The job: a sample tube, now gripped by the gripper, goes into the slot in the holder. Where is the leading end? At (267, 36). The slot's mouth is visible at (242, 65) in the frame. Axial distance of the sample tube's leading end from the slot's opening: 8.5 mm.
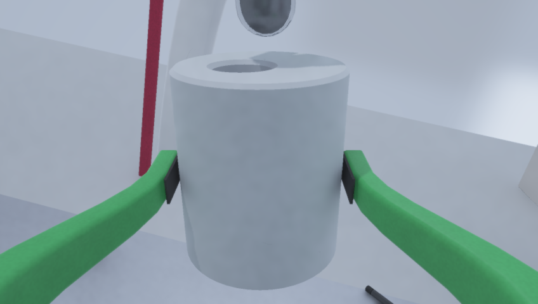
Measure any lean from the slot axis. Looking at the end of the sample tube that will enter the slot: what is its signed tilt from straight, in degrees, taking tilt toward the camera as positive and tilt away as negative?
4°
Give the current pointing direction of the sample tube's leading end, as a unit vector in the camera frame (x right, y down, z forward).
[0.06, 0.94, 0.32]
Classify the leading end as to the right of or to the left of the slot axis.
right
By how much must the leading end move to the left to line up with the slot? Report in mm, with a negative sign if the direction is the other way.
8.0
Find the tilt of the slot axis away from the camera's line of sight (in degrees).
80 deg
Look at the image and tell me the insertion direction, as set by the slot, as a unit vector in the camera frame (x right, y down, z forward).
[0.00, 0.92, 0.39]
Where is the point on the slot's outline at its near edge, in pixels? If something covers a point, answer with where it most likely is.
(241, 71)
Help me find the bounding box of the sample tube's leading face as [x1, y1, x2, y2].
[261, 35, 273, 36]
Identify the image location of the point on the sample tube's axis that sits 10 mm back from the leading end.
(265, 1)
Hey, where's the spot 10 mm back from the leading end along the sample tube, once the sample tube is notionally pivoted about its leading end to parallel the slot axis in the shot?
(267, 1)
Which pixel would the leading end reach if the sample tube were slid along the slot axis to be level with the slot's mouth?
(267, 63)
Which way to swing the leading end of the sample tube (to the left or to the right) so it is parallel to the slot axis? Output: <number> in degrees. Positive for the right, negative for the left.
-3
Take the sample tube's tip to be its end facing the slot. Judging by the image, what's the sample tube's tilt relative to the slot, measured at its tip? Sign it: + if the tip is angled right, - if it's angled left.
3°
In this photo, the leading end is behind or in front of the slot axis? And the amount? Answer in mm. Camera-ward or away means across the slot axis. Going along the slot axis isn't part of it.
behind, 2.2 mm
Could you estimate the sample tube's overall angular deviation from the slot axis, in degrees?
5 deg
